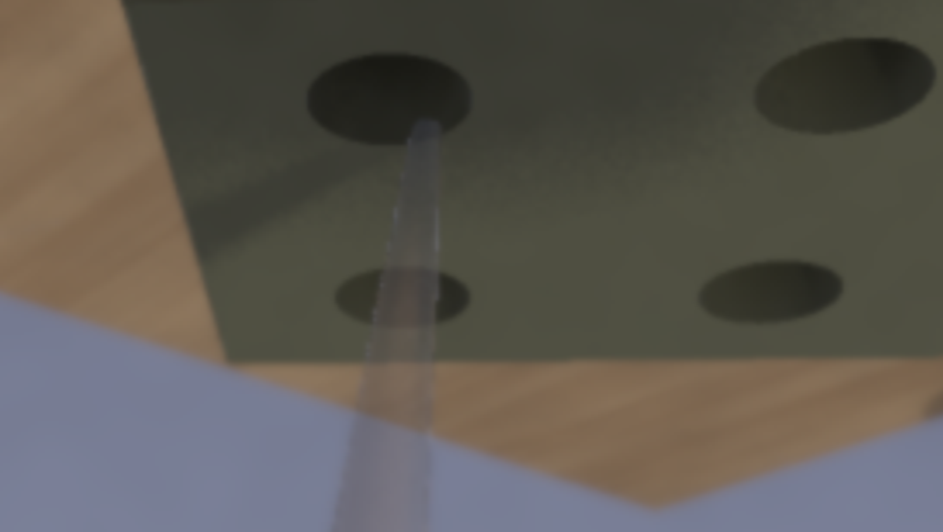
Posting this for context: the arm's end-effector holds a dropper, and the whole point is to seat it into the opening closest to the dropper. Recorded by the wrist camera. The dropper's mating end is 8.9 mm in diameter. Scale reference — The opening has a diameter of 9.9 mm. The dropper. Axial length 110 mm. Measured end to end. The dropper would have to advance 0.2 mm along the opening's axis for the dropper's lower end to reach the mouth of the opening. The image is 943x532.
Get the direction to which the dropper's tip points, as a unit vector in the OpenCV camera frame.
[0.14, -0.95, 0.29]
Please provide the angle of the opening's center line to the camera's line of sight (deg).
58
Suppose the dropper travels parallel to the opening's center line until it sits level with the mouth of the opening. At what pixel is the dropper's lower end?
(427, 124)
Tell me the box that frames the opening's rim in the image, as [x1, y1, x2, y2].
[306, 53, 472, 145]
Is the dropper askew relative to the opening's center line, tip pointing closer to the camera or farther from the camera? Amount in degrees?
3° farther
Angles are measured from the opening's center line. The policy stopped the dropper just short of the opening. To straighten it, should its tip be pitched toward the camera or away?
Its tip should be pitched toward the camera.
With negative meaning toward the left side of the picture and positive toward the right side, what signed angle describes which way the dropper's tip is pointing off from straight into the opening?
+5°
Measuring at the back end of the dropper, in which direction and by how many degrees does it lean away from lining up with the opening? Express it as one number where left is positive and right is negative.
+5°
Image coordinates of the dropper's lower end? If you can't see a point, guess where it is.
(427, 128)
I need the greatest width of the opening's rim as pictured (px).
166
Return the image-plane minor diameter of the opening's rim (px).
92
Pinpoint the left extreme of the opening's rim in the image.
(306, 102)
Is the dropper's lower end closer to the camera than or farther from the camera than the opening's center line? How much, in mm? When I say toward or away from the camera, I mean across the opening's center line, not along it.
2.6 mm farther
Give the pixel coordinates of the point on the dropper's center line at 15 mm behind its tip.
(401, 349)
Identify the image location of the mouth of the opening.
(389, 101)
